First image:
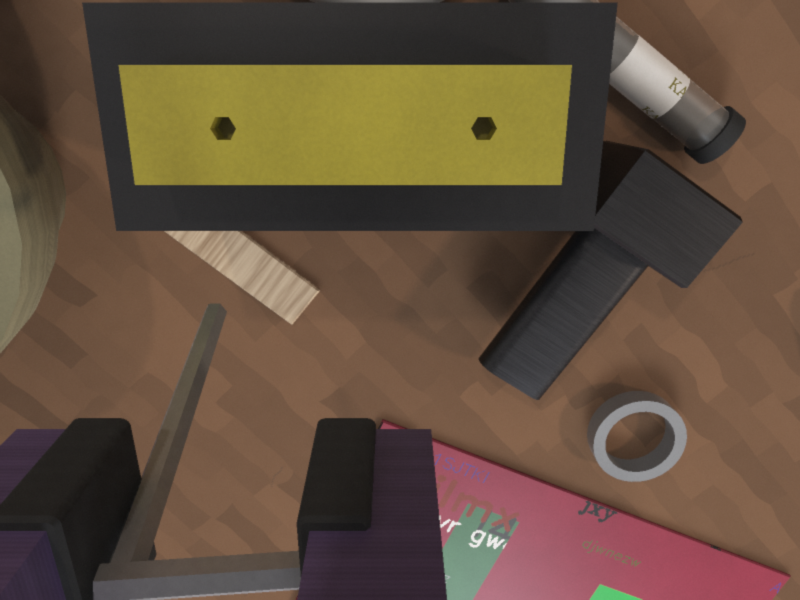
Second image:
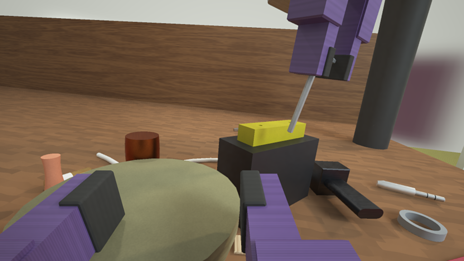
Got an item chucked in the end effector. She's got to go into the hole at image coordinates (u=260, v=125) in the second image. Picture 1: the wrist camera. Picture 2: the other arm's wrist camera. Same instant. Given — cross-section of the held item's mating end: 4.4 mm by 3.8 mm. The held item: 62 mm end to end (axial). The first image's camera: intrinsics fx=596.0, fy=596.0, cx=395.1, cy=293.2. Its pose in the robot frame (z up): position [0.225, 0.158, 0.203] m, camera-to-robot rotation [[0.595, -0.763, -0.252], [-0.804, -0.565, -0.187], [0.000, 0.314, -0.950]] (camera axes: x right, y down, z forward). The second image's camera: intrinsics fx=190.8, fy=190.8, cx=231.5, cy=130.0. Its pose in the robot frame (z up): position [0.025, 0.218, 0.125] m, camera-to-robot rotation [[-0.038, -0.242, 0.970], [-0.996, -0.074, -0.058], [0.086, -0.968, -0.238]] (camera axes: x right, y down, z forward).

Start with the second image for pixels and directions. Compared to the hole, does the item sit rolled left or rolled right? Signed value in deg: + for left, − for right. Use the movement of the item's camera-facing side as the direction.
0
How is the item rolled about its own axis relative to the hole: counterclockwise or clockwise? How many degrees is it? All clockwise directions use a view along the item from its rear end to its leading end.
0°
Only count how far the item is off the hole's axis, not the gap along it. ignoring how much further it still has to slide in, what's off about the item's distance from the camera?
it's too close
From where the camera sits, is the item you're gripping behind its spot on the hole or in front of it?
In front
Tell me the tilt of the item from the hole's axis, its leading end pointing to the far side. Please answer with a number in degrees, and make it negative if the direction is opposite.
3
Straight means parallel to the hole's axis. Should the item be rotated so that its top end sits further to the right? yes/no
no
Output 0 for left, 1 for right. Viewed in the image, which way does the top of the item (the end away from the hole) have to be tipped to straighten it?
0
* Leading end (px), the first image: [216, 311]
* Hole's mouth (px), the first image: [223, 128]
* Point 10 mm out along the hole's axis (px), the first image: [206, 131]
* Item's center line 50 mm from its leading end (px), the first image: [145, 512]
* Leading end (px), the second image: [289, 131]
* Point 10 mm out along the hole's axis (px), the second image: [261, 115]
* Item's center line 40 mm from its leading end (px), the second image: [309, 82]
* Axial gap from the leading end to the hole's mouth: 2.7 mm
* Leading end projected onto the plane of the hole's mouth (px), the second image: [289, 135]
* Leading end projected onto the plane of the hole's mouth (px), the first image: [219, 306]
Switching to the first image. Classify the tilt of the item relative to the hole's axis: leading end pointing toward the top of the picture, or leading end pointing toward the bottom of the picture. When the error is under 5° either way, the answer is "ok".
Up
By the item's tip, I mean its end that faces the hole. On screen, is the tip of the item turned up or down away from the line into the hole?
up
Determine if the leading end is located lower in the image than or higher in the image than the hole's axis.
Lower
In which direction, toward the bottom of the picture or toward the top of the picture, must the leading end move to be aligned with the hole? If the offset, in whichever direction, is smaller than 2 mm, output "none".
Up
